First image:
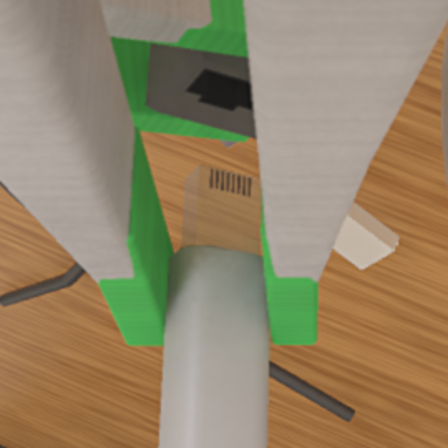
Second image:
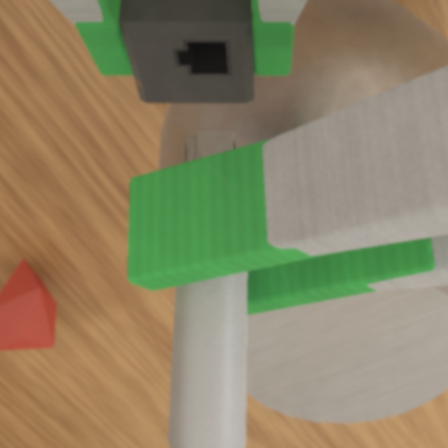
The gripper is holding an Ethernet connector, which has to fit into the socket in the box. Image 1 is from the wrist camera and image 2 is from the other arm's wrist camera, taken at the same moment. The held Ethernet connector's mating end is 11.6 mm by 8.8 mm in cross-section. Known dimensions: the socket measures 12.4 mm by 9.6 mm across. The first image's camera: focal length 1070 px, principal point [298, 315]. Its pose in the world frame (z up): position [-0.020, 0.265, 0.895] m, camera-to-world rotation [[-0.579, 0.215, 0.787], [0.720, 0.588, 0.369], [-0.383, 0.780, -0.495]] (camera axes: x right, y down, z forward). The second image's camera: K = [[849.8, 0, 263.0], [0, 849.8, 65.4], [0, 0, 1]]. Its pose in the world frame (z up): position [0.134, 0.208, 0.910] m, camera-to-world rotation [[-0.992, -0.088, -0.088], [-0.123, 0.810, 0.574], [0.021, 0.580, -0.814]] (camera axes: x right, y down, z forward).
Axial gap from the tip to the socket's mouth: 18.7 mm
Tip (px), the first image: [223, 178]
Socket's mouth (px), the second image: [208, 58]
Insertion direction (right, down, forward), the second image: [0.00, -0.87, 0.49]
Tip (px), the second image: [216, 142]
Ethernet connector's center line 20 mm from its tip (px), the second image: [213, 249]
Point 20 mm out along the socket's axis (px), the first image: [225, 191]
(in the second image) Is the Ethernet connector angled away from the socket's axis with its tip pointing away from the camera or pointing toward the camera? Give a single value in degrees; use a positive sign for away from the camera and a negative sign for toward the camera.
-1
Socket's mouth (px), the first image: [230, 90]
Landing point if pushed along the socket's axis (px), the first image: [227, 82]
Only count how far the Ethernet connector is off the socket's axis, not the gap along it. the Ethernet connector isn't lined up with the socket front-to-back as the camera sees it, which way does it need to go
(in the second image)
back, away from the camera
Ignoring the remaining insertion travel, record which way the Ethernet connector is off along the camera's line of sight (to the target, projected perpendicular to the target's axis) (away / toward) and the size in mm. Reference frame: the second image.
Toward, 1.7 mm
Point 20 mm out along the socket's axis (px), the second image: [204, 152]
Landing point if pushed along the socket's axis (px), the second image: [219, 54]
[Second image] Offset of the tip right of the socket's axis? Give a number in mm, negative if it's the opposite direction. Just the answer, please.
2.1
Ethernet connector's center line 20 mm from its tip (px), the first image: [219, 288]
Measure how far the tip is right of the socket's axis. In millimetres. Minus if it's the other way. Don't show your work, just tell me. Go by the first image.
-0.5
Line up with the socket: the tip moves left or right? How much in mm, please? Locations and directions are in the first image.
0.5 mm right
